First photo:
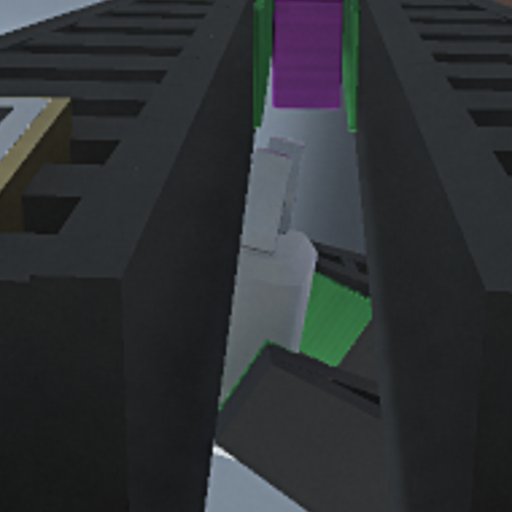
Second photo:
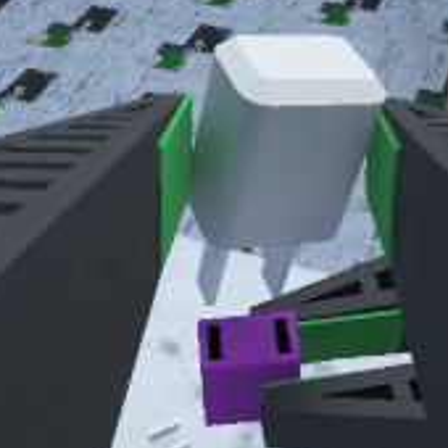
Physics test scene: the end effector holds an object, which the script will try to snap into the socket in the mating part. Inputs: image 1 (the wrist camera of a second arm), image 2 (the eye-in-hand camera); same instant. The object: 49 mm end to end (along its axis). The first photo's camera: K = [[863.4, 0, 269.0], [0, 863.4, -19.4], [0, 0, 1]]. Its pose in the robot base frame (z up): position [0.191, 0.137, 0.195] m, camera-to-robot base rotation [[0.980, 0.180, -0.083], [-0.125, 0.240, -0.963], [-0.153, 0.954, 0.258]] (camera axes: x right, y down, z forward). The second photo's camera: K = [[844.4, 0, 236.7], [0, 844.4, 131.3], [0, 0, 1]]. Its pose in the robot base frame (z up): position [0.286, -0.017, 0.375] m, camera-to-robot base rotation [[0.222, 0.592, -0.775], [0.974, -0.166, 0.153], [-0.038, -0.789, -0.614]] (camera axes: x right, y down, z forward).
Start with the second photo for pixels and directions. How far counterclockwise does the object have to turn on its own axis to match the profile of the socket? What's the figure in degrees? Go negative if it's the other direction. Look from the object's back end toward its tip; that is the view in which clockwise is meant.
-13
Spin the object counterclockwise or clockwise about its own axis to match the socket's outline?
clockwise
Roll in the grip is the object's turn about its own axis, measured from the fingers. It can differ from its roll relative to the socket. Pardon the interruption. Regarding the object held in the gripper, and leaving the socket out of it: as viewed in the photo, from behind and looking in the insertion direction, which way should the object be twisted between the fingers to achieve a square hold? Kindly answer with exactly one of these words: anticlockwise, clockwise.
clockwise
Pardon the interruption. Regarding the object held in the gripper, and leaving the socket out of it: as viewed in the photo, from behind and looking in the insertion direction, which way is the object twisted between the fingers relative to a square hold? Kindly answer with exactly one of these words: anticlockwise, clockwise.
anticlockwise
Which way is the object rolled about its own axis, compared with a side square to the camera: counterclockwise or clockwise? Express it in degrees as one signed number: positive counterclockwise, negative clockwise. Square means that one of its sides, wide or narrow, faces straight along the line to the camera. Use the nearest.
31
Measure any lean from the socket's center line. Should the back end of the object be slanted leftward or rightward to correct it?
It should be slanted leftward.
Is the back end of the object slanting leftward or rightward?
It slants rightward.
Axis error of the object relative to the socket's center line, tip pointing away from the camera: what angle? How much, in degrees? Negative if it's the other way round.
-12
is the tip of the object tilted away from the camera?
no
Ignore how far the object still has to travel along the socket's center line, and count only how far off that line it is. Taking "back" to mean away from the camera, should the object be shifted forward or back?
forward
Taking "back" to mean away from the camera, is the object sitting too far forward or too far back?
too far back
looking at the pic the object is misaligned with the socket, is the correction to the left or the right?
to the right
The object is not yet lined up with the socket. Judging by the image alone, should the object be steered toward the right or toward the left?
Toward the right
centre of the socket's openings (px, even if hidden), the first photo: (304,88)
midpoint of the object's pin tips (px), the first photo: (281,144)
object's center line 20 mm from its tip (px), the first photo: (259,259)
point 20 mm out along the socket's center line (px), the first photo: (302,197)
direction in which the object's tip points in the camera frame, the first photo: [0.19, -0.98, -0.01]
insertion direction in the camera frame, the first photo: [0.01, -0.97, -0.24]
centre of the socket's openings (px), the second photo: (248,339)
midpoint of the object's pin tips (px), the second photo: (237,290)
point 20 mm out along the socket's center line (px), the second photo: (249,277)
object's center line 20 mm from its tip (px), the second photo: (262,205)
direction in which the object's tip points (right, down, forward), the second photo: [-0.20, 0.81, 0.55]
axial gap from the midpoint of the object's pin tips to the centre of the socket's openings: 10.9 mm
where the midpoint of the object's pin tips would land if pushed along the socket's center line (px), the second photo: (238,322)
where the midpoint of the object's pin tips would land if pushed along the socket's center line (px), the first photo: (282,84)
